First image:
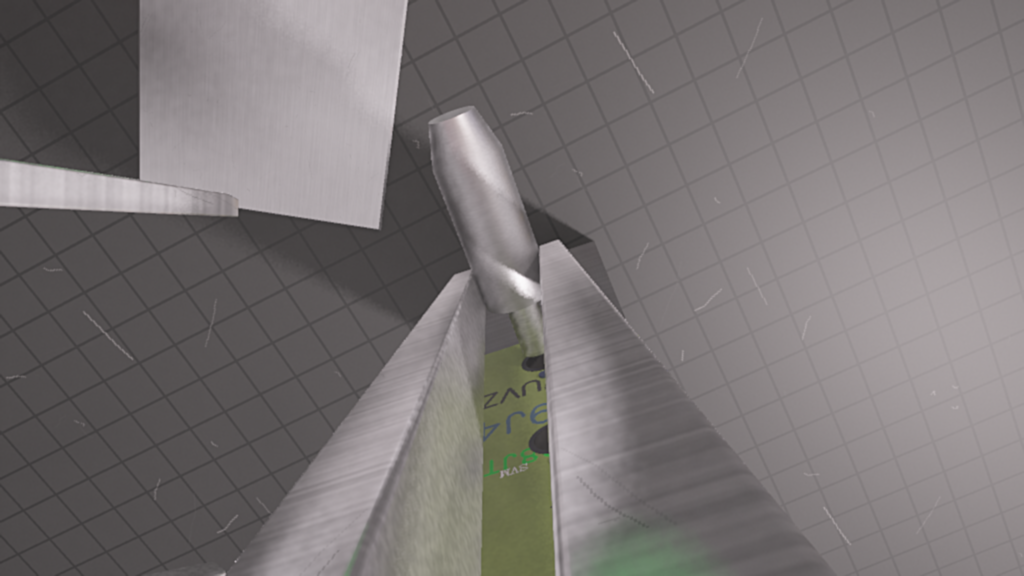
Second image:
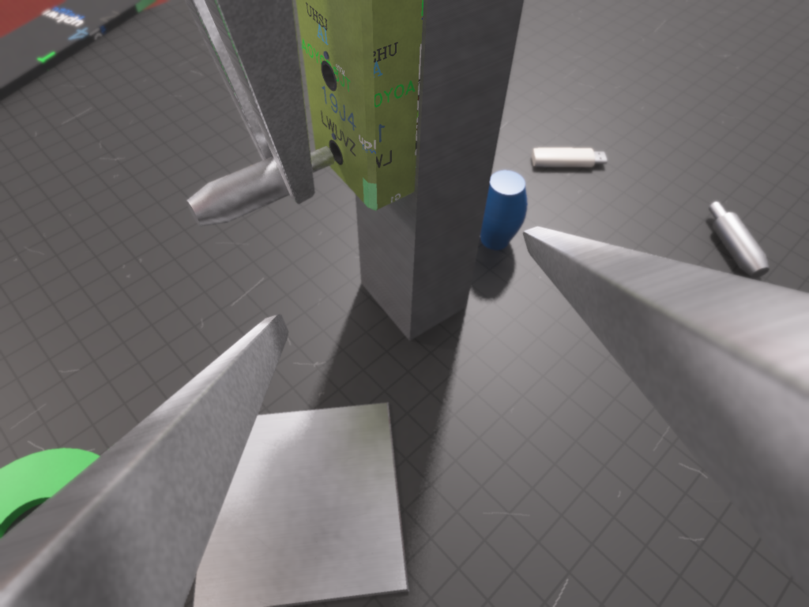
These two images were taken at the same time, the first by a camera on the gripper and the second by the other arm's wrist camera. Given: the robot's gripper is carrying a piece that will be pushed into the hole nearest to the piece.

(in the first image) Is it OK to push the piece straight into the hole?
Yes. It's lined up and straight, so guide it straight in.
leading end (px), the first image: (539, 352)
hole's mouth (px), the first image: (542, 359)
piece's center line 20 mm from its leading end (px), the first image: (500, 248)
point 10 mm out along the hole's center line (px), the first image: (523, 309)
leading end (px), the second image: (331, 154)
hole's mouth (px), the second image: (336, 152)
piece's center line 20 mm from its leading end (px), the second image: (270, 180)
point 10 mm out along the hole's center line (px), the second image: (306, 165)
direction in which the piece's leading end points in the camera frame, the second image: [0.81, -0.46, 0.36]
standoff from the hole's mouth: 1.5 mm
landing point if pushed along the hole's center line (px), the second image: (336, 152)
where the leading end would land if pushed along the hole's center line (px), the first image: (542, 359)
